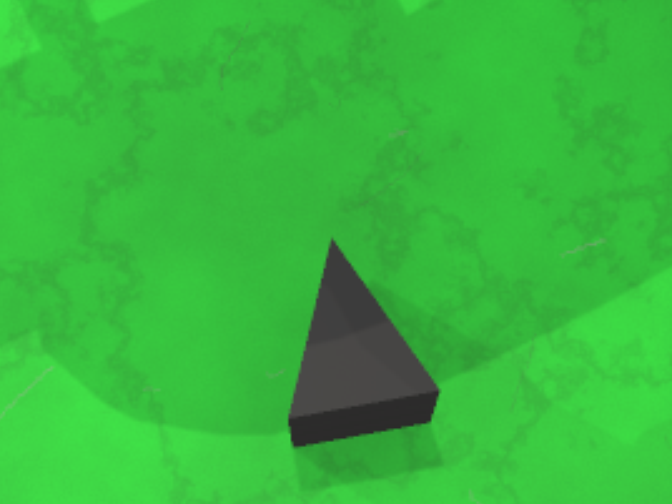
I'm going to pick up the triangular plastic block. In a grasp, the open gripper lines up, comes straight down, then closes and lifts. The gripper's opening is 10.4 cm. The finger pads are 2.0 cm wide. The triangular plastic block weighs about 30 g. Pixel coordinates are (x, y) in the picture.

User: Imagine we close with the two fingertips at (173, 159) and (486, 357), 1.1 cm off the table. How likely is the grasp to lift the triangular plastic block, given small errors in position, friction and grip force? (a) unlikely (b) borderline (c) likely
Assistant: a
